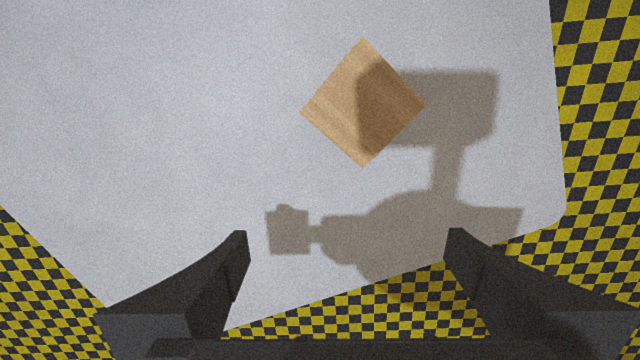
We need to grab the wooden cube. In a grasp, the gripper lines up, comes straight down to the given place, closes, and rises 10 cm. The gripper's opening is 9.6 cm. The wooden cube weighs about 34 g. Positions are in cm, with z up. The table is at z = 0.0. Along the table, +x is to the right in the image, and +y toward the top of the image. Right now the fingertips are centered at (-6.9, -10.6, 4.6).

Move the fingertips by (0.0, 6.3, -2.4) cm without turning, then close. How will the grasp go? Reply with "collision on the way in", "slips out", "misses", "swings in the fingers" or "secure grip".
secure grip
